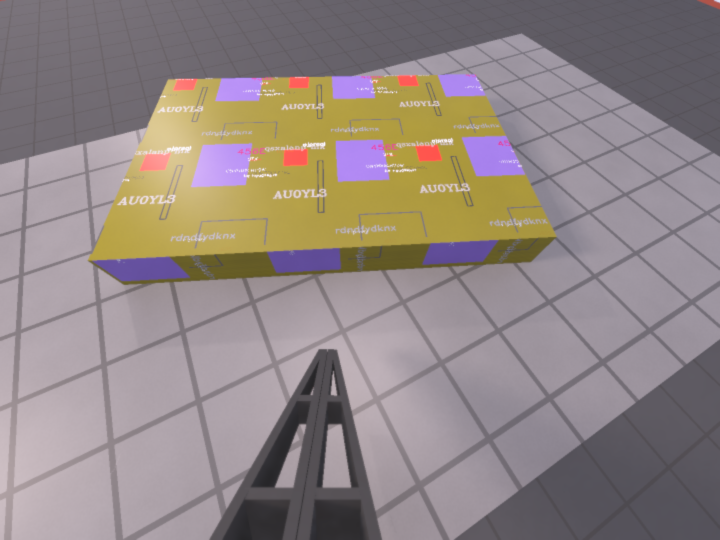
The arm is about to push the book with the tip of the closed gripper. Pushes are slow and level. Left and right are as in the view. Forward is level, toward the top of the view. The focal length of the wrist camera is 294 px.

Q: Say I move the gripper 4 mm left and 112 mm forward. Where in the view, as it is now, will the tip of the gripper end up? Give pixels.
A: (331, 160)

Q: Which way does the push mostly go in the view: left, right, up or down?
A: up

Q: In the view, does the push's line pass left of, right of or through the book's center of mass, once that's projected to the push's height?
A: Through it

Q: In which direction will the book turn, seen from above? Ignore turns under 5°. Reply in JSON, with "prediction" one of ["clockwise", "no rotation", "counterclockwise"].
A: {"prediction": "no rotation"}

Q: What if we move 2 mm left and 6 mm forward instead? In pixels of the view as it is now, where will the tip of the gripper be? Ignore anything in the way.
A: (324, 339)

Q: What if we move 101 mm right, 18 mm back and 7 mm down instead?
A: (582, 404)

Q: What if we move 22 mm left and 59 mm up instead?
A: (208, 287)

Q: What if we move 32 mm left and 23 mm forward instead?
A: (256, 300)
